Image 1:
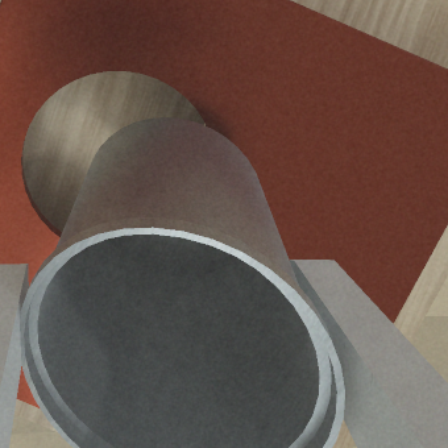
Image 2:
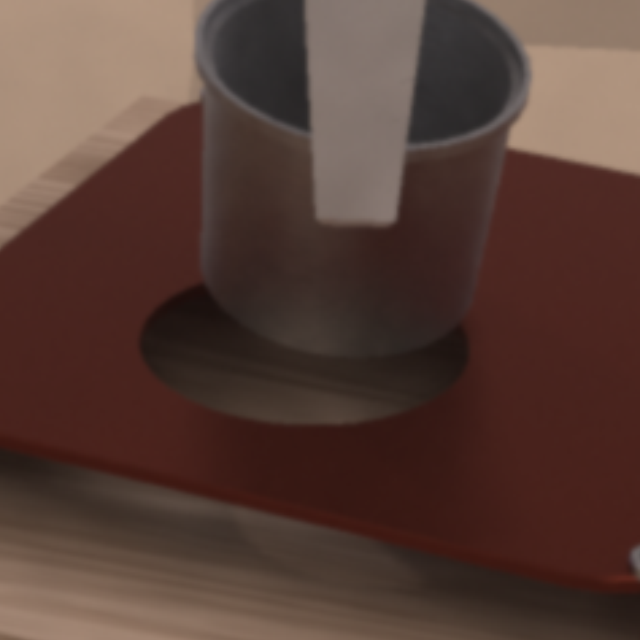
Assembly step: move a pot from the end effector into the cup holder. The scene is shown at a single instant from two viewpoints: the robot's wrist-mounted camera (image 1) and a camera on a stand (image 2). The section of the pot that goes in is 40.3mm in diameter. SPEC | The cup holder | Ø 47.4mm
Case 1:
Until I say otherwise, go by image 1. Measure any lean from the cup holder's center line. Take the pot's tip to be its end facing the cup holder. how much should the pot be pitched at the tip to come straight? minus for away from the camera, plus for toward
-2.3°

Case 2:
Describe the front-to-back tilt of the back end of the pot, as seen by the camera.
Leaning away from the camera

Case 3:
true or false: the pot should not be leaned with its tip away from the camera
false

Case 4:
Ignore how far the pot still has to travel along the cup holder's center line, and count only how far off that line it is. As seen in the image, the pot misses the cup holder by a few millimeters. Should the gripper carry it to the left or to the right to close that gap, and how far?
To the left, 11.3 mm

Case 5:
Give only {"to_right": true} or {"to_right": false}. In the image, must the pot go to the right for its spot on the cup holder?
{"to_right": false}

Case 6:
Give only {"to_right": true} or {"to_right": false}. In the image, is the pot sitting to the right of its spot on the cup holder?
{"to_right": true}

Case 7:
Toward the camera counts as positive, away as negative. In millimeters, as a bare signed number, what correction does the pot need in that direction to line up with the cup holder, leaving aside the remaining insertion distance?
6.8

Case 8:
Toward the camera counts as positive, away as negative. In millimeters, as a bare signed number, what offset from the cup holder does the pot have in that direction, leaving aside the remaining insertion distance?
-6.8

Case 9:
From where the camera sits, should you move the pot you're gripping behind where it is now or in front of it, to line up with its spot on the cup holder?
In front

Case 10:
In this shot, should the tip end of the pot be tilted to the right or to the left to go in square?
It should be tilted to the left.

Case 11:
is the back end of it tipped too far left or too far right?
left

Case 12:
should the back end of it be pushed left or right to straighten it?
right
